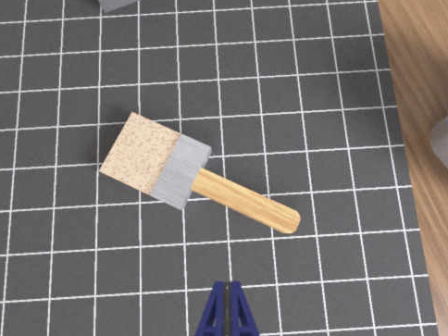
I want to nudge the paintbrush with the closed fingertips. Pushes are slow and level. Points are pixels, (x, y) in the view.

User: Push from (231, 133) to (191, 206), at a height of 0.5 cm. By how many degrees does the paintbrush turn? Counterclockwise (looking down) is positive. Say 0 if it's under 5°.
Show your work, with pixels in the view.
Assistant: In the view, it goes mostly down.
The center of mass is at (186, 174).
The push's line passes right of the center of mass.
Pushing down, right of the center of mass, turns it clockwise.
Answer: -30
